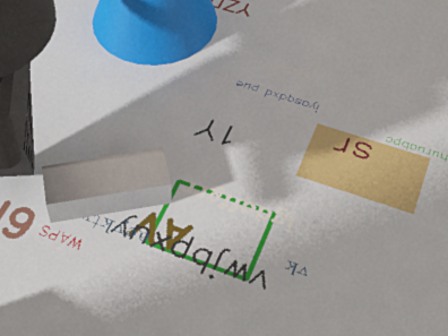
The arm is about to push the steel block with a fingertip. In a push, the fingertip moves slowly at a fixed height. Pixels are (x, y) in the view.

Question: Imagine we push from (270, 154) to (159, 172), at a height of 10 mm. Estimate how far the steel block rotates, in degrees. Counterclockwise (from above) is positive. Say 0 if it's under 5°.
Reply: 0
